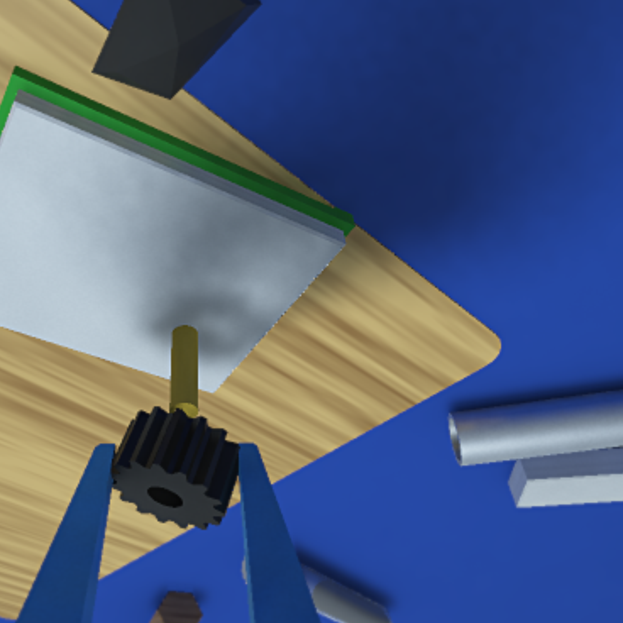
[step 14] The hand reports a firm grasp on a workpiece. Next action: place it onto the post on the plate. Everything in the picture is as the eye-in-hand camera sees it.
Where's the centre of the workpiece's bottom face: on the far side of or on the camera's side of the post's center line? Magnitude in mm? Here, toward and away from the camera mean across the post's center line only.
4 mm to the camera's side
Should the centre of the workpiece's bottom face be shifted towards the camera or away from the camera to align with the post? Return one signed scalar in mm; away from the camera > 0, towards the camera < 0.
+4
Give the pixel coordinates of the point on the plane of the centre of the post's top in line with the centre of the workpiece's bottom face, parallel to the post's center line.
(186, 402)
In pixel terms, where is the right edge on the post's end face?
(198, 411)
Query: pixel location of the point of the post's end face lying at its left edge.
(169, 411)
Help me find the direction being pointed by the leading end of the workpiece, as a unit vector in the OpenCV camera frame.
[0.30, -0.70, 0.65]
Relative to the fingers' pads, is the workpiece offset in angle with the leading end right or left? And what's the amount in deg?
18.4 degrees right
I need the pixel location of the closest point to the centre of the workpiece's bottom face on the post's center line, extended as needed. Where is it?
(183, 451)
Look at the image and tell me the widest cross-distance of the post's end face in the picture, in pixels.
29
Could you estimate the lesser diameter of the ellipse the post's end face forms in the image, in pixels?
17
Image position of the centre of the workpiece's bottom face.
(186, 442)
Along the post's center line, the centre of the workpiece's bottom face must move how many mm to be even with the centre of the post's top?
11 mm
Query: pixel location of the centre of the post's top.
(183, 411)
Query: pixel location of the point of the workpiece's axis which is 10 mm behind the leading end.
(171, 481)
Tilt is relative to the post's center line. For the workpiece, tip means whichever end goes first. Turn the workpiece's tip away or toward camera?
away
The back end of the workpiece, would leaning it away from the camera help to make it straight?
No
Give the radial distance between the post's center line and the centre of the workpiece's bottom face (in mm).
4
